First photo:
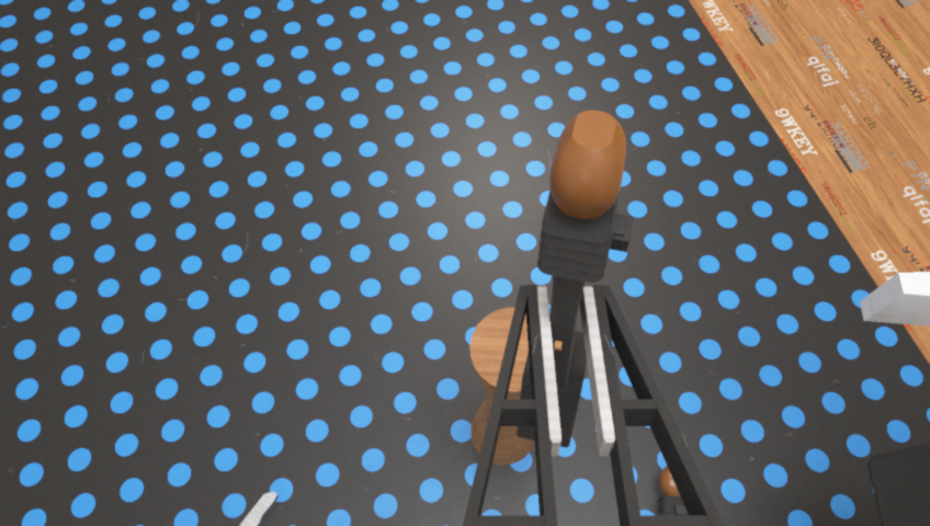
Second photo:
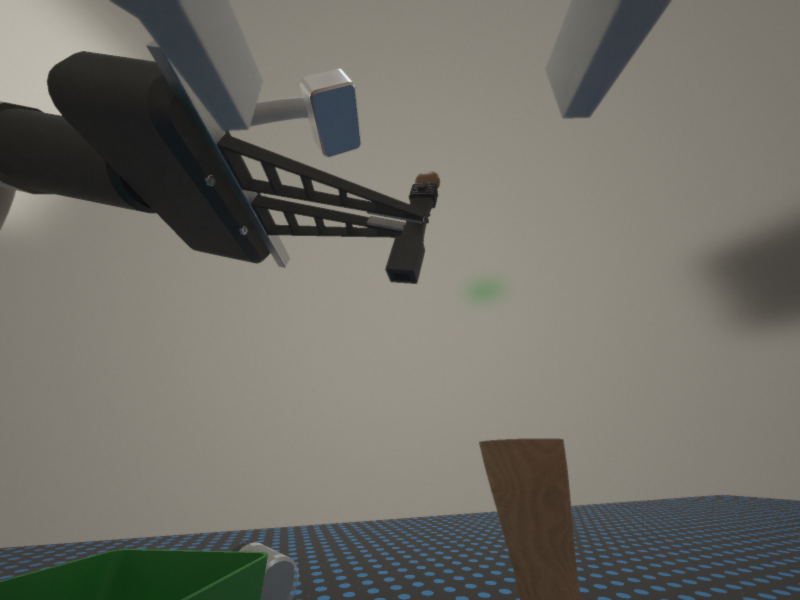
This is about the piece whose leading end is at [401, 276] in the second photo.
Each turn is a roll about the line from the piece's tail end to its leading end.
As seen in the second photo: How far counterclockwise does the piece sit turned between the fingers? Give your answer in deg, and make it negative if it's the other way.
14
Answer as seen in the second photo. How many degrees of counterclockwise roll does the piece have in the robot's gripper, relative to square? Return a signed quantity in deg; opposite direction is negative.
14
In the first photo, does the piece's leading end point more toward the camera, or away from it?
away
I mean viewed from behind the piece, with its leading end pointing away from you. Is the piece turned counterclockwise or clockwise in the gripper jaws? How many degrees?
clockwise, 14°
